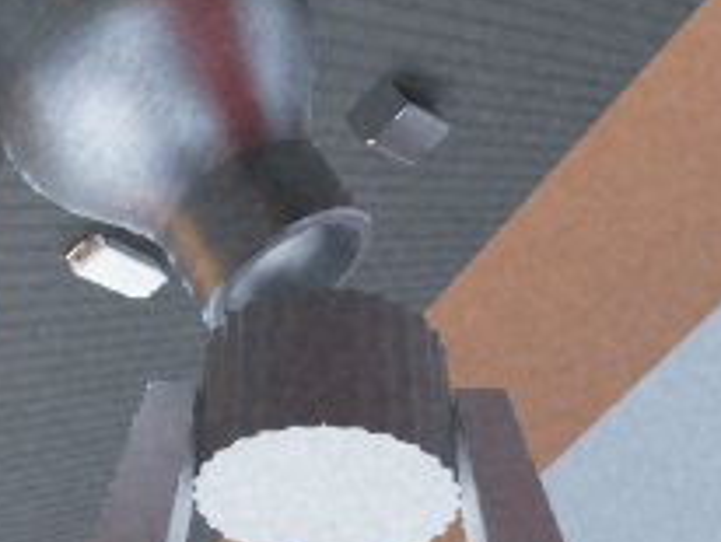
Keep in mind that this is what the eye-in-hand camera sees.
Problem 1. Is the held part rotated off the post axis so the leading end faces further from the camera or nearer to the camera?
Further
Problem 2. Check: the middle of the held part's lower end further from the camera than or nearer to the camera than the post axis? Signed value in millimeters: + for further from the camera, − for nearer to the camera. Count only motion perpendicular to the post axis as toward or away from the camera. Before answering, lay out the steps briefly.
Leading end at [325, 362], post at [294, 277]
Gap along the axis ≈ 19.0 mm
Pushed straight on, it lands at [269, 276]
Its miss has a component of 14.8 px nearer to the camera
Scale that way ≈ 2.32 px/mm
Offset = 14.8 / 2.32 = 6.4 mm
Final answer: -6.4
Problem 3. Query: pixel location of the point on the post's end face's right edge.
[370, 225]
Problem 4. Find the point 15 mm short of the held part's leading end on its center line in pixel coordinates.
[325, 442]
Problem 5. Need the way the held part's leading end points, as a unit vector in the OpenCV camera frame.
[0.06, -0.63, 0.77]
